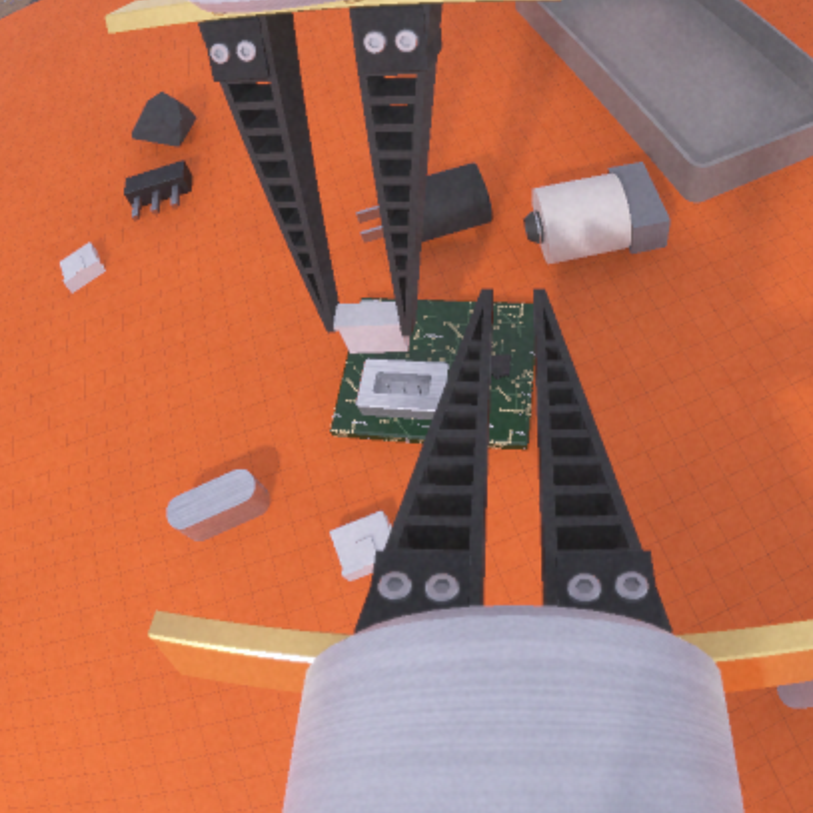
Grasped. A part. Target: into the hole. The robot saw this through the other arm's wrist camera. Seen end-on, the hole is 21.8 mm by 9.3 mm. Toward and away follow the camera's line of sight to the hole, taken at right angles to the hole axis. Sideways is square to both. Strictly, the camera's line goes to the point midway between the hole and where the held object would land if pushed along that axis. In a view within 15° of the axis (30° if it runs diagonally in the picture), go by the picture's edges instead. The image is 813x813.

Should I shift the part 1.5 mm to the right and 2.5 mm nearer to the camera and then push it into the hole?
No. Turn the part 6 deg clockwise, as seen from its back end. Then make that move, and push it straight in.

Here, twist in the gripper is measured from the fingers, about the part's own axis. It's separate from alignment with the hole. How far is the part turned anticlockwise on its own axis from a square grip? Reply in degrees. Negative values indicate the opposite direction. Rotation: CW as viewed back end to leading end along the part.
6

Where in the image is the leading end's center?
x=379, y=342

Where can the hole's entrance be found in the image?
x=401, y=383

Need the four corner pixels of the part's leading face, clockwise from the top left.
x=352, y=332, x=410, y=330, x=408, y=351, x=349, y=353

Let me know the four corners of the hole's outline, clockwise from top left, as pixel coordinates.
x=376, y=371, x=431, y=374, x=428, y=396, x=372, y=392

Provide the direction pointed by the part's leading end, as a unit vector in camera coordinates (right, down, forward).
[0.06, 0.60, 0.79]

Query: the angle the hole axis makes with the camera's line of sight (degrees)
31

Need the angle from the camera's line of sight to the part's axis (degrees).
34

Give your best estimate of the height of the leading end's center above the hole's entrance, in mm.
27.8

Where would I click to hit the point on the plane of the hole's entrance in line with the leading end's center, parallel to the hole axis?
x=396, y=380
